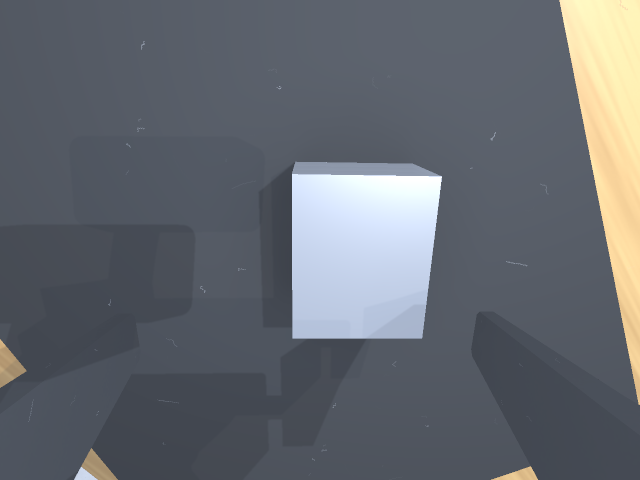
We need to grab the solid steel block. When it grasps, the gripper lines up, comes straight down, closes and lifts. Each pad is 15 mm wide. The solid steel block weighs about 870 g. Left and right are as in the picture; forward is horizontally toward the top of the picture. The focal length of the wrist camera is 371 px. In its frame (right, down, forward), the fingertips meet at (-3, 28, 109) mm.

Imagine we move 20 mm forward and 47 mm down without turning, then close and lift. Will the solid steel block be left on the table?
No.
